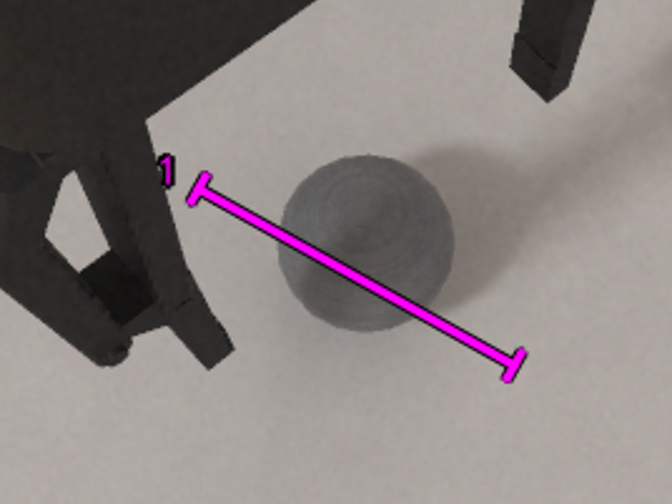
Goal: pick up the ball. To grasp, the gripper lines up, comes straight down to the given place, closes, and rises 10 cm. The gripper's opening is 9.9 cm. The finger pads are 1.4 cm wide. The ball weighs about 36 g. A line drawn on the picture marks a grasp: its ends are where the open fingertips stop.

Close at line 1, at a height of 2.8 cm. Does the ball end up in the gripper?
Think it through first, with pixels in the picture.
Open fingertips: [198, 188] and [514, 365]
Way in: clear.
The fingers overlap it by 2.0 cm from their tips.
Width at the pads: 4.6 cm
Once gripped, the pads press on it about 15° from head-on.
Weight: about 36 g
Center of mass: [366, 243], 1.1 cm horizontally from the middle of where it's gripped
The pads can hold that.
Answer: Yes
